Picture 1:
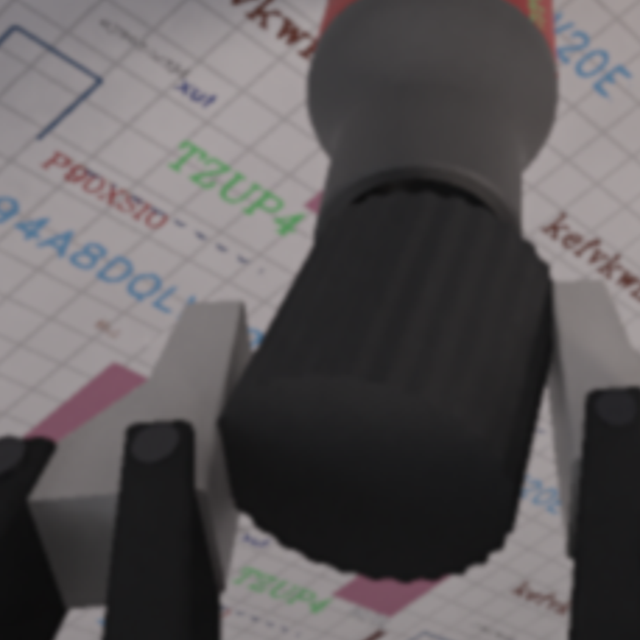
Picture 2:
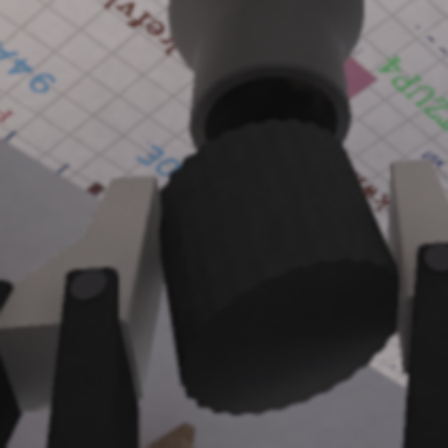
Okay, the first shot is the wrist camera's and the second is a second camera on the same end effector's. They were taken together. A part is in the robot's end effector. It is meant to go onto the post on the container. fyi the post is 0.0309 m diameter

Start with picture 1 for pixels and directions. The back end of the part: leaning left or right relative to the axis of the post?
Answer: left
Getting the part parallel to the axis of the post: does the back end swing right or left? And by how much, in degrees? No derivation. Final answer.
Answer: right, 12.3°
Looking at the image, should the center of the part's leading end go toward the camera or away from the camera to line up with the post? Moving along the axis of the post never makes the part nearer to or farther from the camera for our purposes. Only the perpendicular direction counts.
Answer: away
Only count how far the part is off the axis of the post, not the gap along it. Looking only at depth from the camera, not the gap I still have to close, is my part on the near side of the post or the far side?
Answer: It's on the near side.
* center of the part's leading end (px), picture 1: [434, 293]
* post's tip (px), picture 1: [419, 243]
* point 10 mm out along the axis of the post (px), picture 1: [414, 295]
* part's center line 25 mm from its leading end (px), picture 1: [375, 451]
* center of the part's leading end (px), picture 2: [257, 193]
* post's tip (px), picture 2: [272, 127]
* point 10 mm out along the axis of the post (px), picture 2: [273, 166]
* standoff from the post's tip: 13 mm
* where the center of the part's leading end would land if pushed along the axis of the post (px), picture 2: [256, 141]
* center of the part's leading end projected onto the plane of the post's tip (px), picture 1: [439, 226]
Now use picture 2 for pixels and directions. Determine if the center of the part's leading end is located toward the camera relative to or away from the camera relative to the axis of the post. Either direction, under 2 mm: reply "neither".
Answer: away
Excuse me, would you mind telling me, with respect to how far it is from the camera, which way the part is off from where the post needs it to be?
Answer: Too far from the camera
